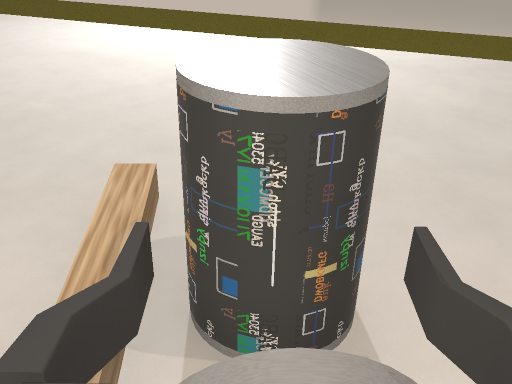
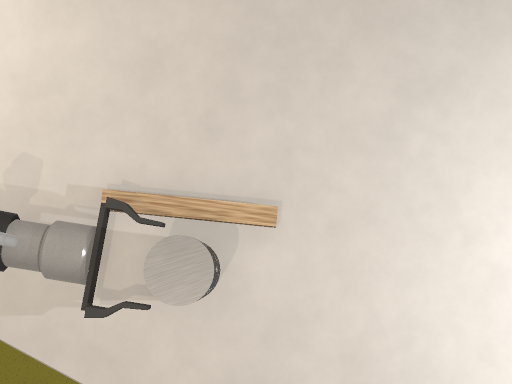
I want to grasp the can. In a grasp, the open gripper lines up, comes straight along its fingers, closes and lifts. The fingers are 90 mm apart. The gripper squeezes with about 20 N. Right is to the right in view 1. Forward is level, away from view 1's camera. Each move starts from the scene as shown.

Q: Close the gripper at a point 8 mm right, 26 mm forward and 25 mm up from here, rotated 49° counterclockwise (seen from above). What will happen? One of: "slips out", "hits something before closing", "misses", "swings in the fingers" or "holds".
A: holds

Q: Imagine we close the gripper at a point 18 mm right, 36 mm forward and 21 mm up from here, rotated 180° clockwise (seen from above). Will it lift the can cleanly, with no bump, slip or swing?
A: No.

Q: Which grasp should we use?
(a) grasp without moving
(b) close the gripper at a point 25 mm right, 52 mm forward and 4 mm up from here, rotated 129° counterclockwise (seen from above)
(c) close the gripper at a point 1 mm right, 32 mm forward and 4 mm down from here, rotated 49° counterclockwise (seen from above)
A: (c)

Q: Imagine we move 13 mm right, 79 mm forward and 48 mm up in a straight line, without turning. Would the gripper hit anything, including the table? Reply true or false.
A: true

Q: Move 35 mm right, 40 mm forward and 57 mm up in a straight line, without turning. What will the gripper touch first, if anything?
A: The can
